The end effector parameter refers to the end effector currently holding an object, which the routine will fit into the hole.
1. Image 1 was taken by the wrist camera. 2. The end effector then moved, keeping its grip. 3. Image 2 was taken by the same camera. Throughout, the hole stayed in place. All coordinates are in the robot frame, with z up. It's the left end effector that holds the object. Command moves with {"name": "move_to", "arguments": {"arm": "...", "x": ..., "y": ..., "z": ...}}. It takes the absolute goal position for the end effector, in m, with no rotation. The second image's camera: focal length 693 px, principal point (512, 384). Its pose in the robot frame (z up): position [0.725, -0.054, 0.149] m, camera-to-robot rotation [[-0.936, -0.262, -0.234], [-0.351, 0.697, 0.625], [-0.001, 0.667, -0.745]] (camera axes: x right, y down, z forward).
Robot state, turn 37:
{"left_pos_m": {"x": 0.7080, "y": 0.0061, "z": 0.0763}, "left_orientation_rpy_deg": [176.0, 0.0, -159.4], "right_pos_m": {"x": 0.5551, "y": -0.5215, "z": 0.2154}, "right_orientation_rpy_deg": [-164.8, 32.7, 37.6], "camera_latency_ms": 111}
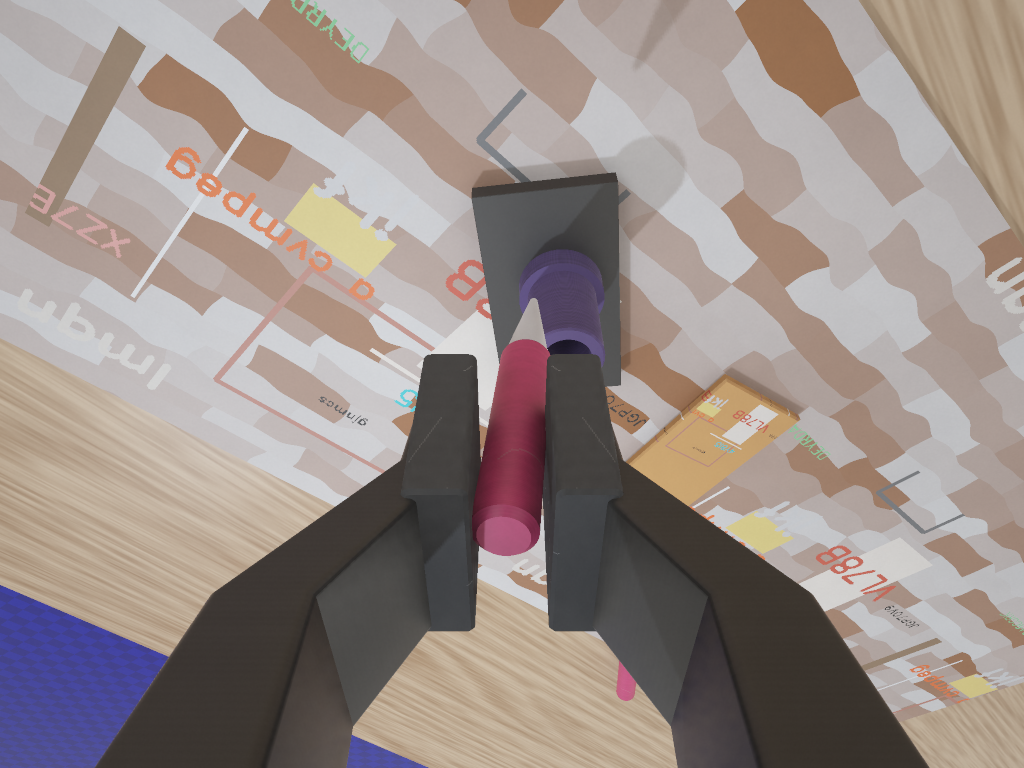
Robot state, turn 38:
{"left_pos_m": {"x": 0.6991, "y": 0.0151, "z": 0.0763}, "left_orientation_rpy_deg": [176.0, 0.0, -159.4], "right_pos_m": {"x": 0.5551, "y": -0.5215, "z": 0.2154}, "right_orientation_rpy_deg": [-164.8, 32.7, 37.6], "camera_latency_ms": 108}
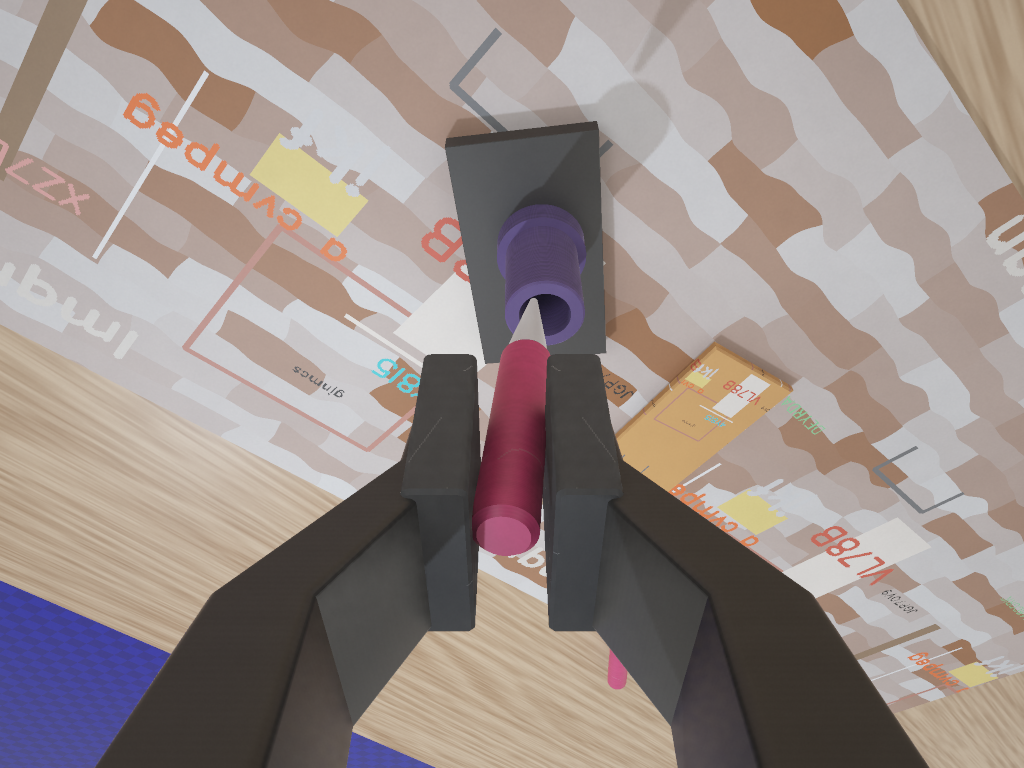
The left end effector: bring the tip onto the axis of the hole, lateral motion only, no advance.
{"name": "move_to", "arguments": {"arm": "left", "x": 0.6944, "y": 0.0203, "z": 0.0763}}
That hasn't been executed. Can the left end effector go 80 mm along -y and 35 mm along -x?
{"name": "move_to", "arguments": {"arm": "left", "x": 0.6641, "y": -0.0649, "z": 0.0763}}
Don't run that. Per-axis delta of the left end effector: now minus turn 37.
{"x": -0.0089, "y": 0.0090, "z": 0.0000}
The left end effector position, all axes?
{"x": 0.6991, "y": 0.0151, "z": 0.0763}
